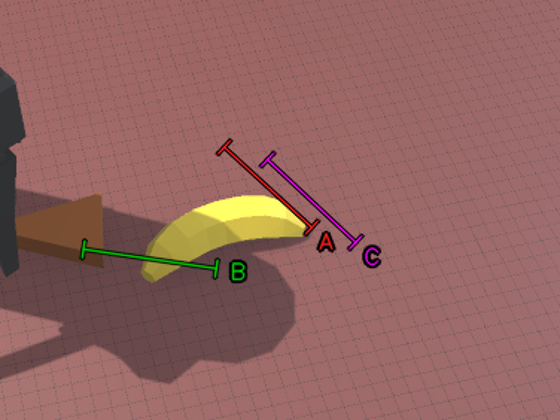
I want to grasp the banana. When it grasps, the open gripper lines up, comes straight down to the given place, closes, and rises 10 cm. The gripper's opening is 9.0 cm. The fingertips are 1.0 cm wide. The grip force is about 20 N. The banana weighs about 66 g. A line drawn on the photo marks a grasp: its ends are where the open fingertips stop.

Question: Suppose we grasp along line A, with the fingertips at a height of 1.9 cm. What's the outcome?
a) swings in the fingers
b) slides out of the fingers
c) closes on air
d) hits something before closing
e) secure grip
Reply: b
